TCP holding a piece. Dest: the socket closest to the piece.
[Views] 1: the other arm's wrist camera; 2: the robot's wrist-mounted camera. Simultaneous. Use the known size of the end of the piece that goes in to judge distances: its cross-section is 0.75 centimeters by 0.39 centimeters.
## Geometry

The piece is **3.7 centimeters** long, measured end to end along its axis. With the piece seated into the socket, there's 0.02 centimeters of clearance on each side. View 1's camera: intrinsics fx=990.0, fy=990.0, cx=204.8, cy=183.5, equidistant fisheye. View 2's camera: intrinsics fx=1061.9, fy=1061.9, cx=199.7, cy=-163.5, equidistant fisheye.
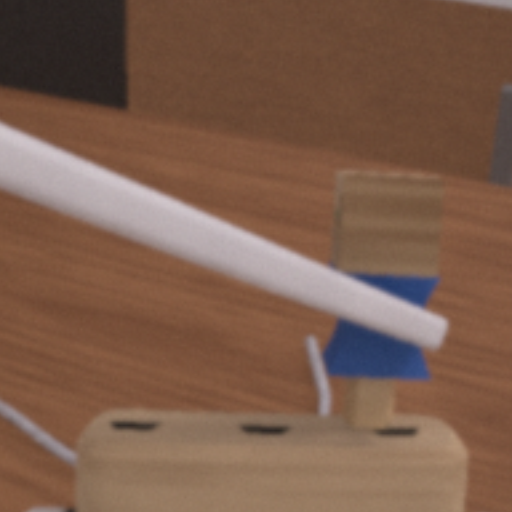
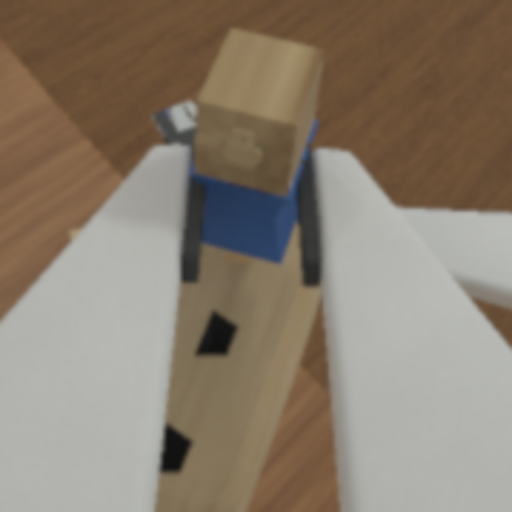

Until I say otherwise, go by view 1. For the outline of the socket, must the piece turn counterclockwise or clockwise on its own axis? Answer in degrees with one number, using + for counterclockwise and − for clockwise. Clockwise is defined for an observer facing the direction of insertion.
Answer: -1
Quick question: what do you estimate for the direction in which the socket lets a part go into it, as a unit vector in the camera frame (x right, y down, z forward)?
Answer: [-0.02, 1.00, 0.03]
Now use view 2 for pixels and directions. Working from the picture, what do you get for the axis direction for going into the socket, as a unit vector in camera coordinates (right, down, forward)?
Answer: [0.00, 0.83, 0.56]
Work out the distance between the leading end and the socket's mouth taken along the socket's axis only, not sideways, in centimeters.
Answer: 0.1 cm
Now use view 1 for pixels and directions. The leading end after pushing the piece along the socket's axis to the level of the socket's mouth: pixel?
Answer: [368, 429]
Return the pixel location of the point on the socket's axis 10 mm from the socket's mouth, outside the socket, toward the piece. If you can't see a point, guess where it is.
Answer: [398, 364]
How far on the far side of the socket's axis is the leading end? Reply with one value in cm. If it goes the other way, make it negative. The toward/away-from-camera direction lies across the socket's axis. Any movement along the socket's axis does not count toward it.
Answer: 0.0
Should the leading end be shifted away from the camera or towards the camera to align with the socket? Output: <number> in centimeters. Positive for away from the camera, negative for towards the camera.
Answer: 0.0
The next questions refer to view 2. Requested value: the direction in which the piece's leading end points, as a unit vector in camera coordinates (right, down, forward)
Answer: [-0.03, 0.85, 0.53]
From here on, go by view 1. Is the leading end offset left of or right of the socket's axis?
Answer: Left
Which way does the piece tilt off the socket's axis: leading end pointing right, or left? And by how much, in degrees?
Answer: Left, 2 degrees
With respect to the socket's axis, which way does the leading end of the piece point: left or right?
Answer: Left
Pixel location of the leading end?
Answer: [368, 425]
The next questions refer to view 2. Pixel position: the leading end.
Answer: [244, 248]
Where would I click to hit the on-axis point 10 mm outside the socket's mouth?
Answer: [261, 193]
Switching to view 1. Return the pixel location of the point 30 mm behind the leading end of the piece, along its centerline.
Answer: [385, 220]
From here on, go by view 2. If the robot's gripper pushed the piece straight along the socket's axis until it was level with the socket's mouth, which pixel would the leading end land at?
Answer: [244, 251]
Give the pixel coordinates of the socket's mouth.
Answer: [258, 232]
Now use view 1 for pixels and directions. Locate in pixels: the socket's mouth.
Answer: [395, 431]
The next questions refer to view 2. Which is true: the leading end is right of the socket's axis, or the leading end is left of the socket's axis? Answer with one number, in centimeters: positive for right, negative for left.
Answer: -0.2
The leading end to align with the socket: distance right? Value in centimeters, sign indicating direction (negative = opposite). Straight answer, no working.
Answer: +0.2
